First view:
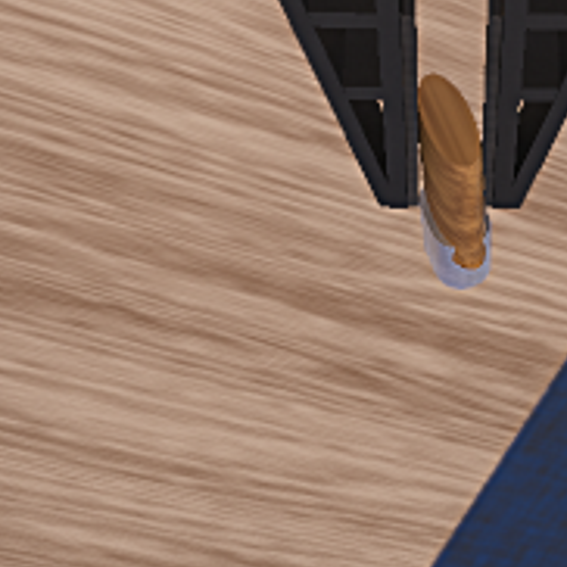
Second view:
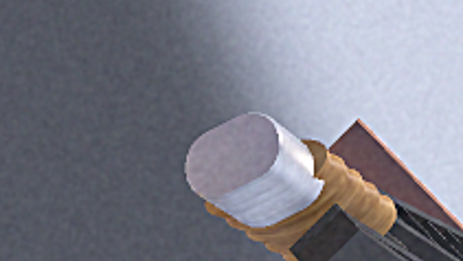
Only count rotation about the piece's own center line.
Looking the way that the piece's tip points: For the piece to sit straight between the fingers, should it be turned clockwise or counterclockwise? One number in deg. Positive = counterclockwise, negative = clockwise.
-21
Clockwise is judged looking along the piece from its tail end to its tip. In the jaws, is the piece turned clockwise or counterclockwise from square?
counterclockwise
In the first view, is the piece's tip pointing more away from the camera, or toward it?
away
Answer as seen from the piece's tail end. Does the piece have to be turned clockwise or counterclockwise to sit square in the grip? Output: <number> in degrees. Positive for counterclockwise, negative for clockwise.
-21
